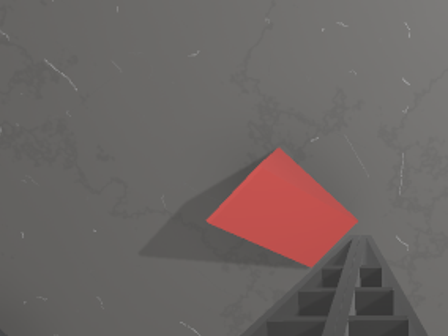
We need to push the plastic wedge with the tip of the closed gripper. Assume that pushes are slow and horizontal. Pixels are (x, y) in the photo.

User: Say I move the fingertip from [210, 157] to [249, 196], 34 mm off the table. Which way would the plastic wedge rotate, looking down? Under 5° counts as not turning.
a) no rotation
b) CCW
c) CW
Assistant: a
